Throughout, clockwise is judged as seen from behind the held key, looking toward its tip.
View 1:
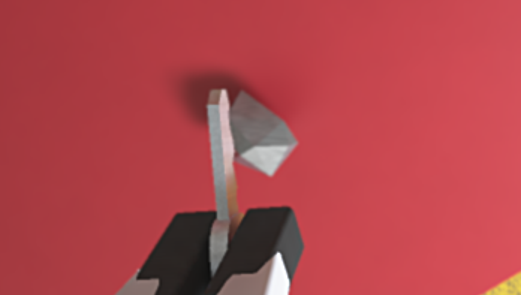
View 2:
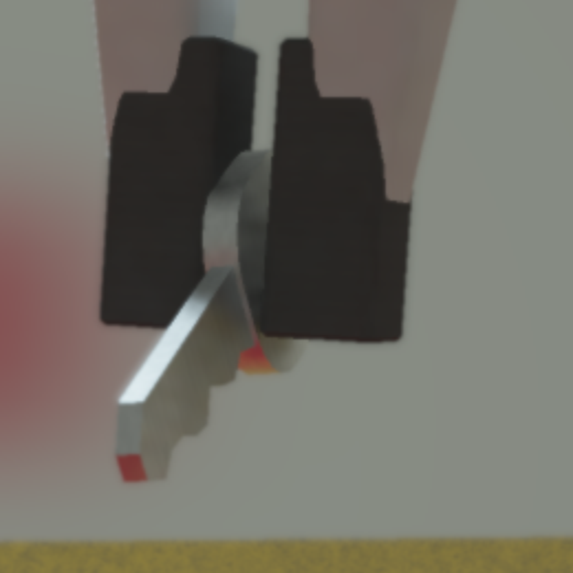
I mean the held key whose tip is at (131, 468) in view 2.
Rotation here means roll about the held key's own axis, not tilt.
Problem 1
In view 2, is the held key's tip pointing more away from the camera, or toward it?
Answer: toward
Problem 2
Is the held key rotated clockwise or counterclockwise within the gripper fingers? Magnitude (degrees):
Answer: clockwise, 9°
